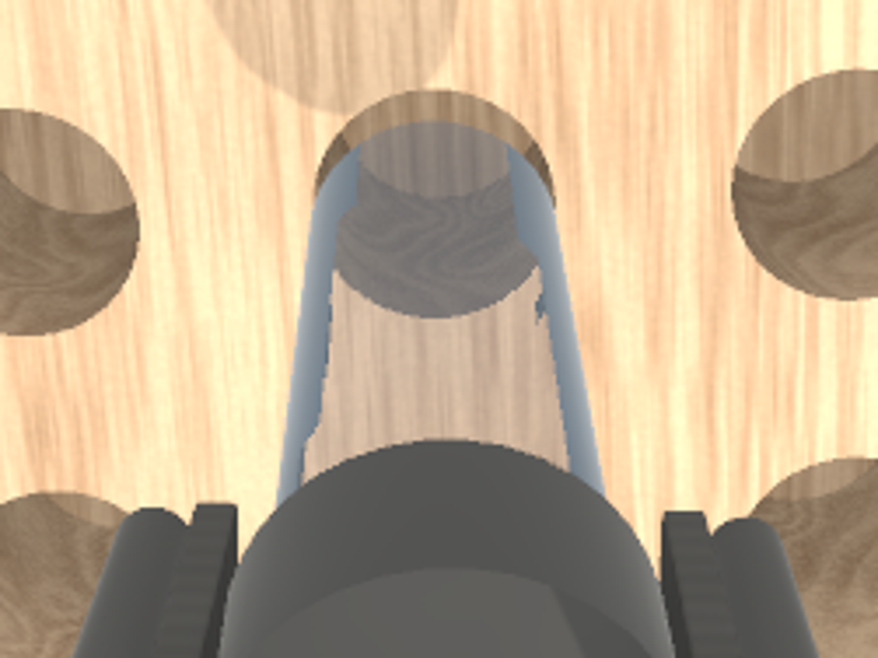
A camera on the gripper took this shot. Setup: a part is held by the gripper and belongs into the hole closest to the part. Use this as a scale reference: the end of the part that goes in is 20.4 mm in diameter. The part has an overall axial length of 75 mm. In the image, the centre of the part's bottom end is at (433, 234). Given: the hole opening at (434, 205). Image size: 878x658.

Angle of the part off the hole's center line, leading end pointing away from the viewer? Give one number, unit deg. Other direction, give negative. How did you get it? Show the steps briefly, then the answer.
Leading end at (433, 234)
50 mm back along its center line: (441, 536)
If it were straight, that would be at (420, 516)
The difference has a component of 19.1 px away from the viewer
At about 14.89 px/mm, that's 19.1 / 14.89 = 1.3 mm
Its tail end leans asin(1.3 / 50) = 1° that way, so its leading end points toward the viewer
=> -1
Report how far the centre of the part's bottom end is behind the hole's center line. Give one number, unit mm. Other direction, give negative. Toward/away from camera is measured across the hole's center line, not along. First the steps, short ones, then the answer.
Leading end at (433, 234), hole at (434, 205)
Gap along the axis ≈ 9.7 mm
Pushed straight in, it lands at (435, 196)
Its miss has a component of 9.4 px toward the viewer
Scale that way ≈ 10.9 px/mm
Offset = 9.4 / 10.9 = 0.9 mm
=> -0.9
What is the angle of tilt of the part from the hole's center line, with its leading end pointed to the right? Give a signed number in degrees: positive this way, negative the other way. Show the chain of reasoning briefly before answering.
Leading end at (433, 234)
50 mm back along its center line: (441, 536)
If it were straight, that would be at (420, 516)
The difference has a component of 21.9 px to the right
At about 16.58 px/mm, that's 21.9 / 16.58 = 1.3 mm
Its tail end leans asin(1.3 / 50) = 1° that way, so its leading end points to the left
=> -1
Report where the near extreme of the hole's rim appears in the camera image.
(439, 89)
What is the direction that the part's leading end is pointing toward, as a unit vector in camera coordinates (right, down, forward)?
[-0.02, -0.34, 0.94]
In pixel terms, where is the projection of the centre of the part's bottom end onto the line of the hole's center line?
(432, 244)
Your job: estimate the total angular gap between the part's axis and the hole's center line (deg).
2
